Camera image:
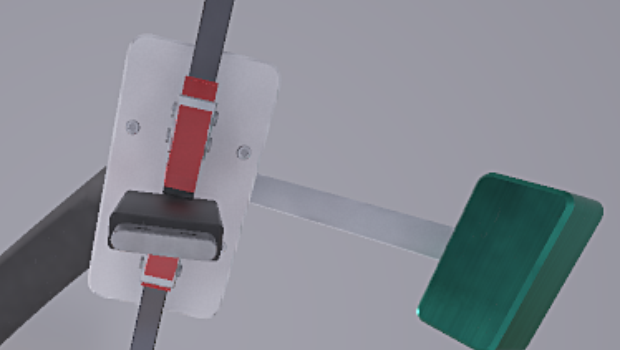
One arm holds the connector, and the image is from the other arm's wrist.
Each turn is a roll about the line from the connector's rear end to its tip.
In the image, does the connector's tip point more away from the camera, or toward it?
toward
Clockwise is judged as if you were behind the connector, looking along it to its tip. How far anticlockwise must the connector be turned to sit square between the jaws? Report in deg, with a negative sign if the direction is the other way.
6
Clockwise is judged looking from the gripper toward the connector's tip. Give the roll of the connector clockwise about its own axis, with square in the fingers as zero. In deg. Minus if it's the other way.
6
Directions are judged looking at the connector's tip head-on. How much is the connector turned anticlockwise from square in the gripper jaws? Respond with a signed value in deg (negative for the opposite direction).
6
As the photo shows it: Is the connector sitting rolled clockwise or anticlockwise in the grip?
anticlockwise
